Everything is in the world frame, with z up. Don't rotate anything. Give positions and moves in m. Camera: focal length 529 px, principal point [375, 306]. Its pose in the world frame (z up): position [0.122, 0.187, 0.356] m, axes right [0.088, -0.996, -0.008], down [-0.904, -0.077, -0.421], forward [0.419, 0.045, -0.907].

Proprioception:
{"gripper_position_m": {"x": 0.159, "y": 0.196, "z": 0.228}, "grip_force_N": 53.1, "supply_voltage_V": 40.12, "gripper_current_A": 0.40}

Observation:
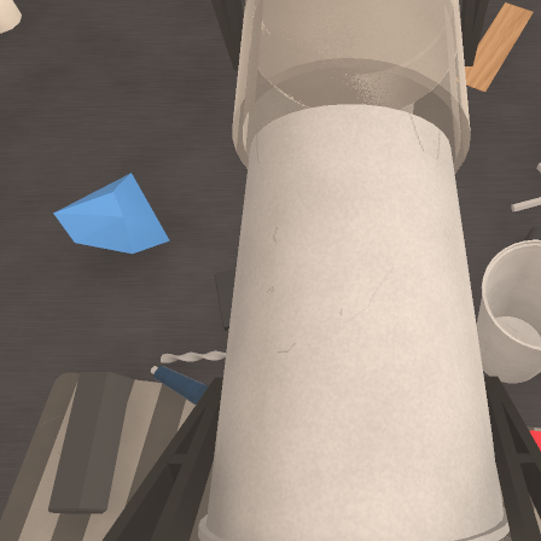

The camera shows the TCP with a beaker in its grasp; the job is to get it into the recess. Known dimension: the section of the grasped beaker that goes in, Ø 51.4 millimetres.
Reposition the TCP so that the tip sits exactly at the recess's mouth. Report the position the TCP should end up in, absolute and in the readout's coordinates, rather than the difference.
{"x": 0.165, "y": 0.196, "z": 0.225}
